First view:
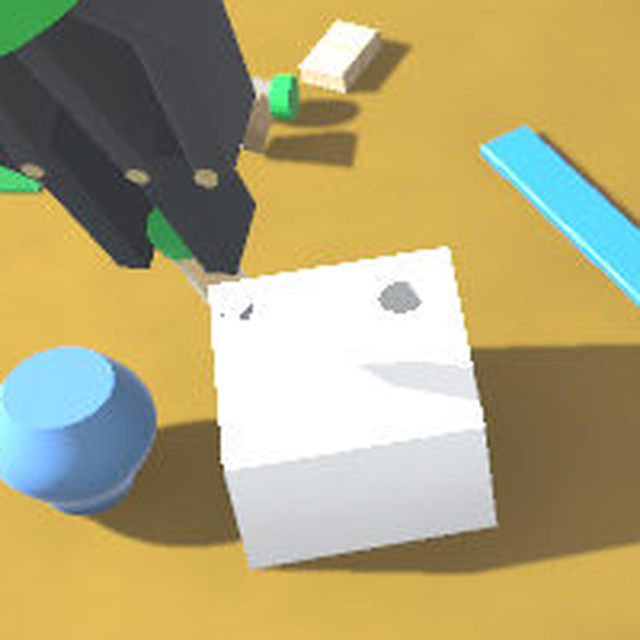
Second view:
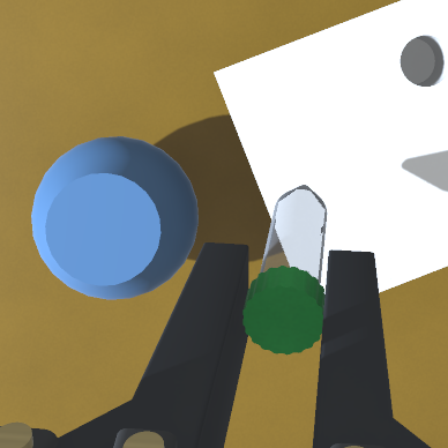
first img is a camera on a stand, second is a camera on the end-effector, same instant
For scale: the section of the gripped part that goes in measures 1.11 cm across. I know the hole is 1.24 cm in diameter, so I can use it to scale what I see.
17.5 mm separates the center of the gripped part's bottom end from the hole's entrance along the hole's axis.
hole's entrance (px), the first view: (402, 296)
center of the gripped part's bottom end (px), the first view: (246, 315)
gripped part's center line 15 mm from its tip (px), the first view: (224, 286)
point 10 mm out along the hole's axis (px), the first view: (397, 268)
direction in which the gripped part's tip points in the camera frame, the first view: [0.17, 0.45, 0.88]
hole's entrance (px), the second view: (425, 61)
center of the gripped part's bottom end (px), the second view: (304, 190)
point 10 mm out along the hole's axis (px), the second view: (433, 60)
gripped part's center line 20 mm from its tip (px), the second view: (296, 238)
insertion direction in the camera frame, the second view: [-0.04, -0.07, 1.00]
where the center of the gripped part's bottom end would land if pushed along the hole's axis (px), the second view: (302, 178)
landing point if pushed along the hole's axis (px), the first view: (258, 364)
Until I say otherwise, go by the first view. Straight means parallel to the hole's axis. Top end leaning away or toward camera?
toward
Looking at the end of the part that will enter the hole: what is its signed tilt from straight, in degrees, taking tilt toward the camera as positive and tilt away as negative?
-15°
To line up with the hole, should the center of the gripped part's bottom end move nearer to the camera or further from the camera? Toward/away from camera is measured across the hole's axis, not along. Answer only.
further
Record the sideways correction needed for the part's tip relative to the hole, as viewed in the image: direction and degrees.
Left, 12°
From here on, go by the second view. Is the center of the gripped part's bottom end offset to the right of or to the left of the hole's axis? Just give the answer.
left
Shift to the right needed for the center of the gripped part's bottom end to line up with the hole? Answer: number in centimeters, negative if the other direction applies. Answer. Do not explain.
2.99
